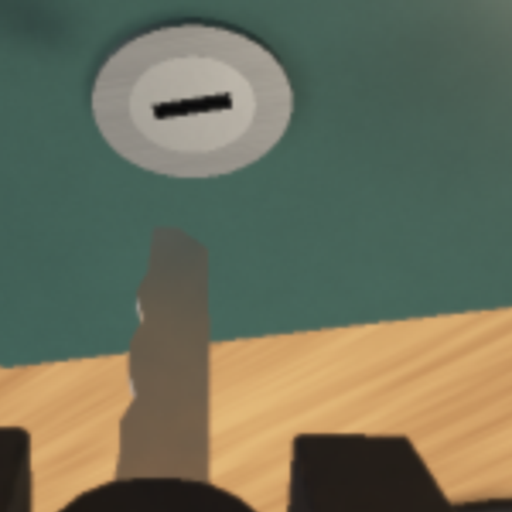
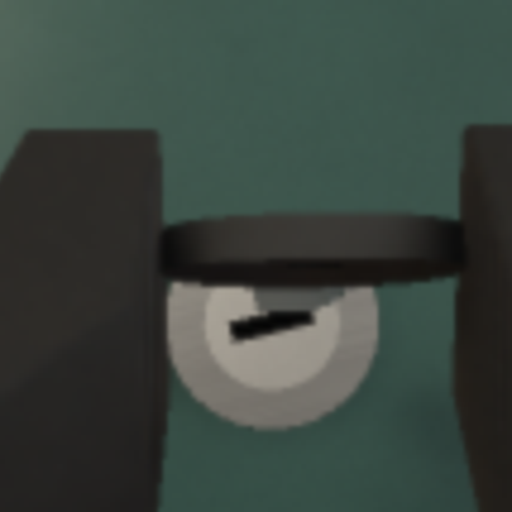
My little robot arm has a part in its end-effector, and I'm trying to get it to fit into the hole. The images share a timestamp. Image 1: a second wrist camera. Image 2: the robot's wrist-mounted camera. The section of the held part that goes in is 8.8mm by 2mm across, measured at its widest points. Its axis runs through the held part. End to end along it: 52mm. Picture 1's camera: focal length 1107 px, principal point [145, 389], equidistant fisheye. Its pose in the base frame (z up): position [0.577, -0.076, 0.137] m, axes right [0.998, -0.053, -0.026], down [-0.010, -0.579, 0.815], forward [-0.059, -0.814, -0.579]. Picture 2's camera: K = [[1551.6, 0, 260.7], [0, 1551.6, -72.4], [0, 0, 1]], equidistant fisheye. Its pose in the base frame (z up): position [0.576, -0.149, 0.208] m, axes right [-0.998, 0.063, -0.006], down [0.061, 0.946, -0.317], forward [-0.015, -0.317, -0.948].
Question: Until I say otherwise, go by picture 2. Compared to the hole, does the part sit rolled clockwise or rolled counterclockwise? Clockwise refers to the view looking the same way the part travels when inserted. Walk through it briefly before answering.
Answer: Across its tip, its midline runs from [287, 302] to [315, 301]
Matched to the hole, that would run from [288, 305] to [314, 298]
So it's rolled about 13° clockwise
So: clockwise
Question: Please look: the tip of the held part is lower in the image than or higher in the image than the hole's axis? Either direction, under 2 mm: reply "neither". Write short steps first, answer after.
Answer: Tip at [301, 301], hole at [271, 322]
Gap along the axis ≈ 20.2 mm
Pushed straight in, it lands at [297, 316]
Its miss has a component of 6.0 px up in the image
Scale that way ≈ 9.01 px/mm
Offset = 6.0 / 9.01 = 0.7 mm
So: neither
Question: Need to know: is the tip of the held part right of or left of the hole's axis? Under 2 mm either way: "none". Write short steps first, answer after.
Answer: Tip at [301, 301], hole at [271, 322]
Gap along the axis ≈ 20.2 mm
Pushed straight in, it lands at [297, 316]
Its miss has a component of 25.8 px right
Scale that way ≈ 9.13 px/mm
Offset = 25.8 / 9.13 = 2.8 mm
So: right
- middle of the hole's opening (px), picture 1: [192, 106]
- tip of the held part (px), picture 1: [165, 233]
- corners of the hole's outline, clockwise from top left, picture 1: [151, 104], [229, 92], [233, 108], [155, 119]
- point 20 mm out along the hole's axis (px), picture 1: [192, 228]
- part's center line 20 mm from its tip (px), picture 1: [162, 388]
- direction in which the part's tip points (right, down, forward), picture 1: [0.03, -0.82, 0.58]
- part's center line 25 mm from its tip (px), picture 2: [307, 276]
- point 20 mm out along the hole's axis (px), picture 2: [272, 308]
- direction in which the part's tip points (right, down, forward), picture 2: [0.01, 0.32, 0.95]
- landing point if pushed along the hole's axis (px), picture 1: [168, 109]
